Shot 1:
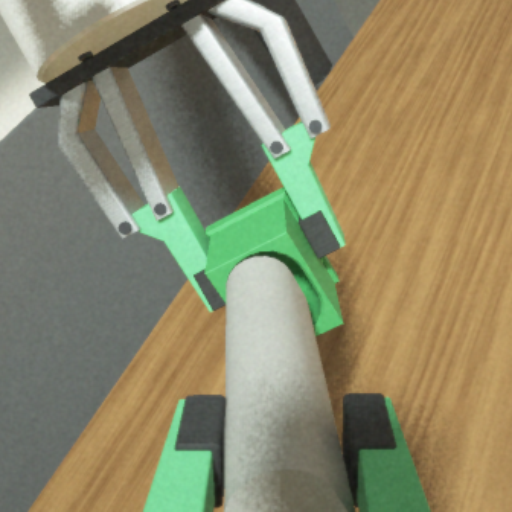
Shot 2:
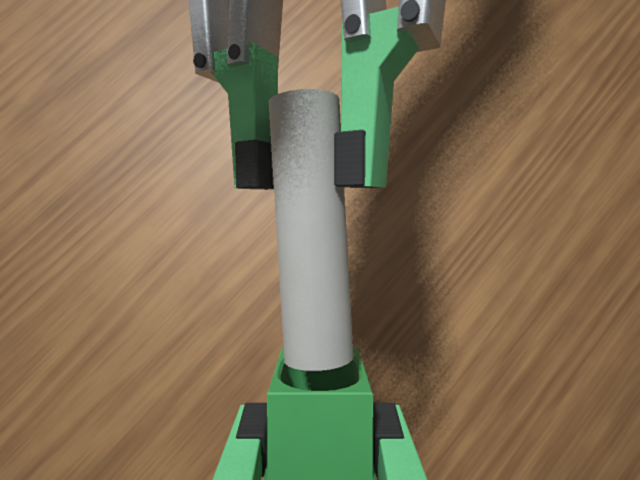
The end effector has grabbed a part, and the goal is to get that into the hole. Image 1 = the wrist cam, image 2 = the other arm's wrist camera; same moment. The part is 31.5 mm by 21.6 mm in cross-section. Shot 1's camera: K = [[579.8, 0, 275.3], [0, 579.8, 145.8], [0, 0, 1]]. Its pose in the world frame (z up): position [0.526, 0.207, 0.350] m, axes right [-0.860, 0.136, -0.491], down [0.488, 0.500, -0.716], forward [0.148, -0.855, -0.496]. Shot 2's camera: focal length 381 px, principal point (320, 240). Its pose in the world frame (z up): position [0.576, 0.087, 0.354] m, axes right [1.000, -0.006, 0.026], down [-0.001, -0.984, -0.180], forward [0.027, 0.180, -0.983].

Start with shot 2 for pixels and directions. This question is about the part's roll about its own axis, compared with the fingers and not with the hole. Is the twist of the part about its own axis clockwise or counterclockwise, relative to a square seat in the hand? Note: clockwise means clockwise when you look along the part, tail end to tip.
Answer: Counterclockwise

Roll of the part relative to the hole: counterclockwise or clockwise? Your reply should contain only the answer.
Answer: Clockwise

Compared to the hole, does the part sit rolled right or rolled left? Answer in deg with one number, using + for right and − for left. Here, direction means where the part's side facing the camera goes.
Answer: -2

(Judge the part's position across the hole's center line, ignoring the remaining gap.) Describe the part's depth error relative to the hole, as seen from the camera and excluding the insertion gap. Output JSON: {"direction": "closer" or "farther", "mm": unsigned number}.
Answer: {"direction": "closer", "mm": 6}

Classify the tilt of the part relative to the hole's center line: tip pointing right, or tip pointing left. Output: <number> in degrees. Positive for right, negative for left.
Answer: 3
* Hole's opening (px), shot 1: (275, 299)
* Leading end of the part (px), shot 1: (267, 298)
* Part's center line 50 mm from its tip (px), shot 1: (281, 416)
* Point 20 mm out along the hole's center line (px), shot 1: (277, 338)
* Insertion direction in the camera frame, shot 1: [-0.03, -0.33, 0.94]
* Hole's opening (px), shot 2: (319, 367)
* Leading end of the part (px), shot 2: (319, 352)
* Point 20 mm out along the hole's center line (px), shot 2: (319, 309)
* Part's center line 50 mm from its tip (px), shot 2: (310, 198)
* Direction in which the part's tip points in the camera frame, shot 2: [0.06, 1.00, 0.04]
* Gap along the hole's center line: 7 mm
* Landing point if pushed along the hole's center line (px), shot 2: (319, 373)
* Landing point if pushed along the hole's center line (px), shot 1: (267, 286)

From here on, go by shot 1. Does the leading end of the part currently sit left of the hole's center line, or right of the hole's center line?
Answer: Left

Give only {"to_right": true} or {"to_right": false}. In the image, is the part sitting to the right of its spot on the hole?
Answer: {"to_right": false}
